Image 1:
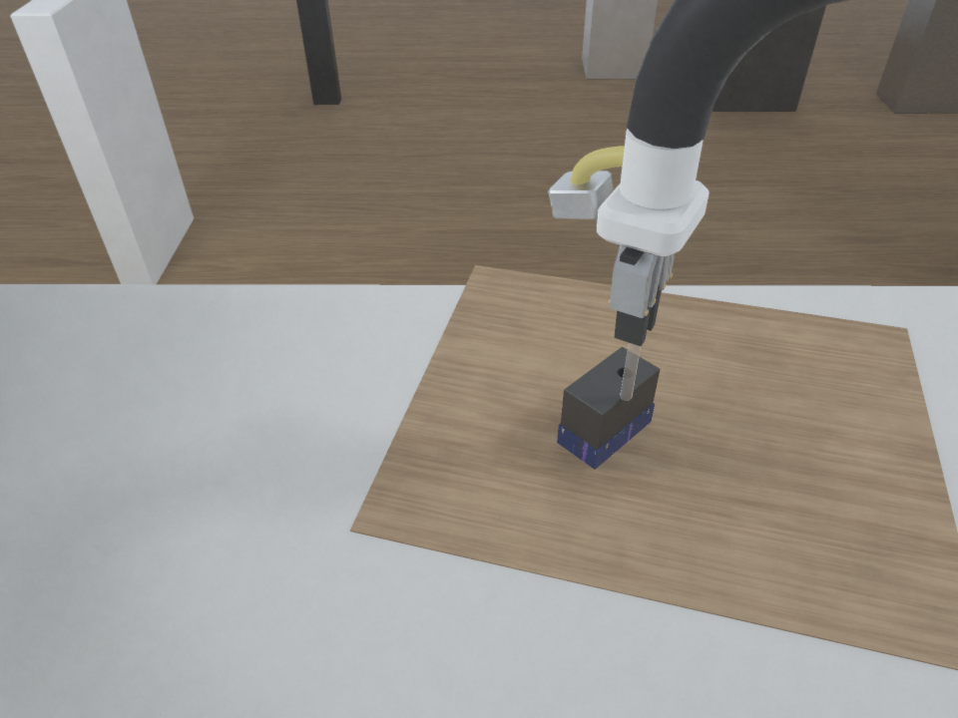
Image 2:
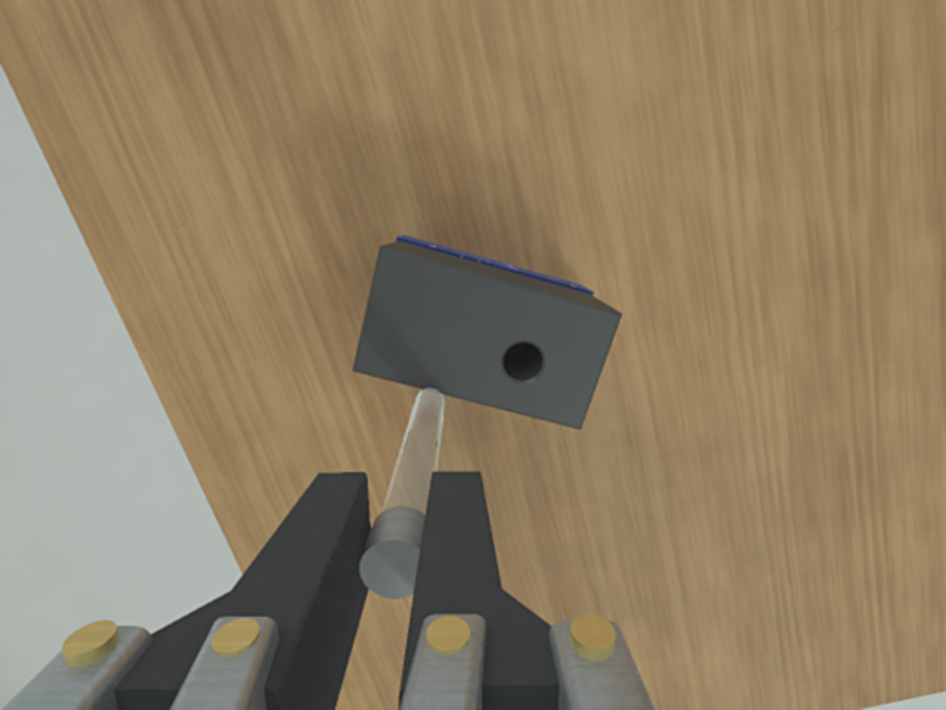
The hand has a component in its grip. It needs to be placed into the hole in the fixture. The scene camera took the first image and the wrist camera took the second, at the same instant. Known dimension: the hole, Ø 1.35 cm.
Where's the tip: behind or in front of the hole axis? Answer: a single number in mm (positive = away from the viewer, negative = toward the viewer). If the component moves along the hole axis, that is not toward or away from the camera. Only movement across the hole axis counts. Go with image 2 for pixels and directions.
11.4
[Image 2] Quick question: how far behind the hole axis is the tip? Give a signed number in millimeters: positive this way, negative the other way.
11.4
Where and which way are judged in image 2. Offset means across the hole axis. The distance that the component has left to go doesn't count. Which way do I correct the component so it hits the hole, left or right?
right
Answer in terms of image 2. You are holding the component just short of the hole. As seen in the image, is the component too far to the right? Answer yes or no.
No
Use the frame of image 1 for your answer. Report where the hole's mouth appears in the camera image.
[625, 372]
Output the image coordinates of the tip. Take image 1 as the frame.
[625, 397]
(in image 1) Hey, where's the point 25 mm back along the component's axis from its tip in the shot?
[629, 375]
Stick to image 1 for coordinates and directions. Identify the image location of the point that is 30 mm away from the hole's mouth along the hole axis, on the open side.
[629, 346]
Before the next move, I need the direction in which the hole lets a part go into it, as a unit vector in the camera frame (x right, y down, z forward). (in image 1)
[0.01, 0.74, 0.67]
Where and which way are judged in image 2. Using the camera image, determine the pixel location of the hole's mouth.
[523, 362]
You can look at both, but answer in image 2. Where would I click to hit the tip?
[430, 401]
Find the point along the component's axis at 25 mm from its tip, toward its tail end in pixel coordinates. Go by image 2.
[423, 432]
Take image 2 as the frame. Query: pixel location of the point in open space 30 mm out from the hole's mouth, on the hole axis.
[534, 392]
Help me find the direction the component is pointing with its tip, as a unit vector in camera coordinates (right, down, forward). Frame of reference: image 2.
[-0.01, -0.26, 0.97]
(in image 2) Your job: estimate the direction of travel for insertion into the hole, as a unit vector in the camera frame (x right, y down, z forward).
[-0.01, -0.26, 0.97]
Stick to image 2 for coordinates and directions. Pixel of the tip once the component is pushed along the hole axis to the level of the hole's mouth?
[431, 399]
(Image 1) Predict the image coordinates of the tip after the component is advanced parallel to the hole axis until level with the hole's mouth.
[625, 398]
